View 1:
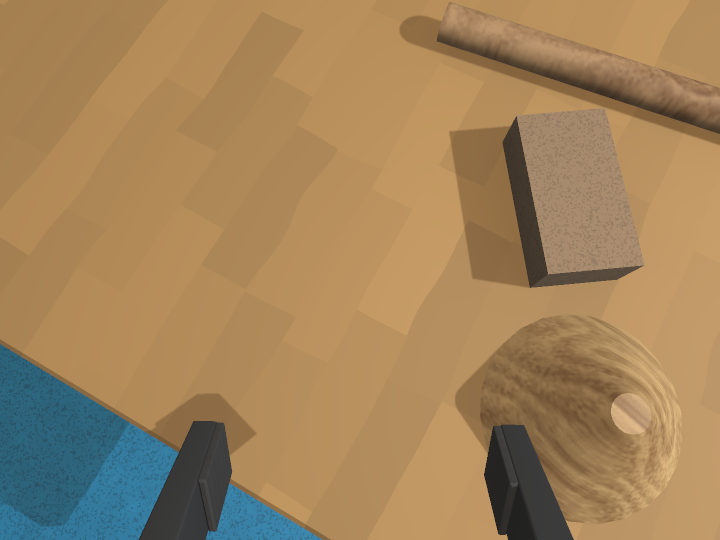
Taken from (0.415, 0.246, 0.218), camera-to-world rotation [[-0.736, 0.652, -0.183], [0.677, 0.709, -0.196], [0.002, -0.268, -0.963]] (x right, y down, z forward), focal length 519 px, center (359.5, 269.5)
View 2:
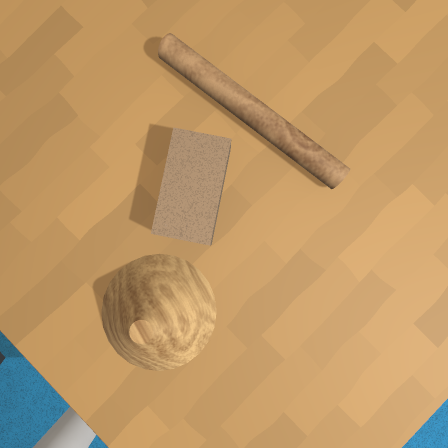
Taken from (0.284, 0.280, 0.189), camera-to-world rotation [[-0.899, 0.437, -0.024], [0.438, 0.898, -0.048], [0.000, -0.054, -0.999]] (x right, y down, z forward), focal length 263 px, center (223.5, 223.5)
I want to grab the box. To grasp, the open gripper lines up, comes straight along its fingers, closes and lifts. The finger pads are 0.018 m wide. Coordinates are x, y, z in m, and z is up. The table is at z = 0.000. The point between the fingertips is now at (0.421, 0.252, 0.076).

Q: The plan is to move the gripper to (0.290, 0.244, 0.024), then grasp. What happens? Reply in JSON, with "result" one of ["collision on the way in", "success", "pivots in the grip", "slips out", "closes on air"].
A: {"result": "success"}
